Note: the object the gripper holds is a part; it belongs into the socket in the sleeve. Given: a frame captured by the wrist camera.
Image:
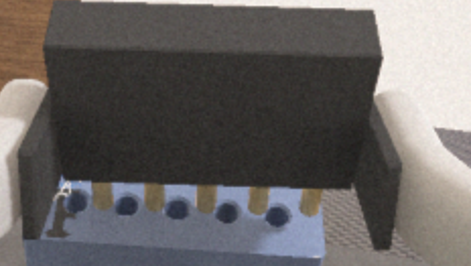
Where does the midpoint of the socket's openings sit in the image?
(176, 208)
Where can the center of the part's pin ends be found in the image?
(206, 205)
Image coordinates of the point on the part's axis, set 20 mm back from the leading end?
(209, 118)
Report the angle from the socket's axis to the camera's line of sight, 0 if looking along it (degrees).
34
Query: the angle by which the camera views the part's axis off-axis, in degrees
37
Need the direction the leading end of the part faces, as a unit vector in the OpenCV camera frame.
[-0.02, 0.70, 0.71]
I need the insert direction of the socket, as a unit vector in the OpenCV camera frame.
[-0.09, 0.67, 0.74]
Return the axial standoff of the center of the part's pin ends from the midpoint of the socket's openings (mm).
2.7
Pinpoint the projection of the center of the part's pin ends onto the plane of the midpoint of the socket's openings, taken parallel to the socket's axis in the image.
(204, 215)
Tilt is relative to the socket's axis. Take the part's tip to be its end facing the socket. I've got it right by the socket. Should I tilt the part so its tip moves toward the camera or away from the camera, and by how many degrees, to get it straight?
Tip away from the camera, 2°
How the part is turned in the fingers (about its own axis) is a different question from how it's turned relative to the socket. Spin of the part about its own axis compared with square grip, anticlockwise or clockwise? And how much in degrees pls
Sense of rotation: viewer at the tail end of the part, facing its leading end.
0 degrees
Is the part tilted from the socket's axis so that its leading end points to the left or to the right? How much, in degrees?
4 degrees right
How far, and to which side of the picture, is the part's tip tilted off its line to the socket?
4° to the right
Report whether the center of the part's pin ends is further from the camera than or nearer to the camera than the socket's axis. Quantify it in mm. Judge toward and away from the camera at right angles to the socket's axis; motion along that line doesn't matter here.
0.6 mm nearer
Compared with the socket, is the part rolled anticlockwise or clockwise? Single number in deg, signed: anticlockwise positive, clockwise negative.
0
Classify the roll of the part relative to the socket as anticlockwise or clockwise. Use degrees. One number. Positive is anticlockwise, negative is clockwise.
0
